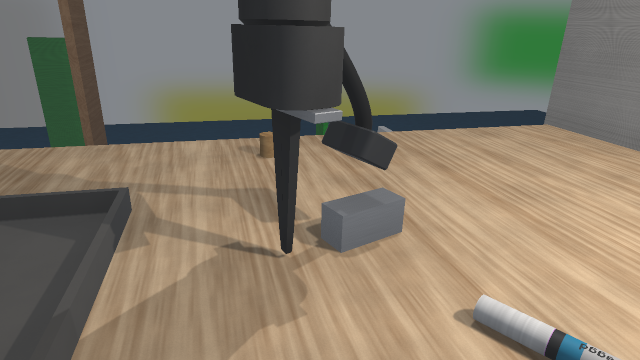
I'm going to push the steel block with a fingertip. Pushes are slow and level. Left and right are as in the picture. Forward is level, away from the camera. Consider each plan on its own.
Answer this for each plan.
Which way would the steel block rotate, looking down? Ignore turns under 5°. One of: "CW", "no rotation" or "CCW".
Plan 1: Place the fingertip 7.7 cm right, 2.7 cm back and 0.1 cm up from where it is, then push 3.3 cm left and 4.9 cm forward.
CW
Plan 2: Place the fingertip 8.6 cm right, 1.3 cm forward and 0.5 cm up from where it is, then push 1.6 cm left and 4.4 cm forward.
CCW
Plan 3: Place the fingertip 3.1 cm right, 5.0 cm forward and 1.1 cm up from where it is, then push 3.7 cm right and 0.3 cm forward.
CW
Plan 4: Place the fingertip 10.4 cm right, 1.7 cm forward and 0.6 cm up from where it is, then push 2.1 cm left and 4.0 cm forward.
CCW
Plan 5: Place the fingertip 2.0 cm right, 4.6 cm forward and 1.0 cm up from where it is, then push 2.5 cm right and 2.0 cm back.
CCW
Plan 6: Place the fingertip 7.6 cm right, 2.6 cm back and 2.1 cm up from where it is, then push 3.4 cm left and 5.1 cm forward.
CW
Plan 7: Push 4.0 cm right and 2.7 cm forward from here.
no rotation
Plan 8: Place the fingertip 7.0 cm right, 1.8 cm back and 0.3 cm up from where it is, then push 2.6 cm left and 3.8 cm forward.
CW
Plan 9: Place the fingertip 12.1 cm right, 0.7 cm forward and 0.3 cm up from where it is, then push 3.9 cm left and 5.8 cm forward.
CCW
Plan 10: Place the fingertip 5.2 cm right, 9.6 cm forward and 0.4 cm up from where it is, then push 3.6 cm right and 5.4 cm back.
CW
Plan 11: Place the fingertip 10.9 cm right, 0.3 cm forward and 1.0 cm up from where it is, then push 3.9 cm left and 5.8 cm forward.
CCW
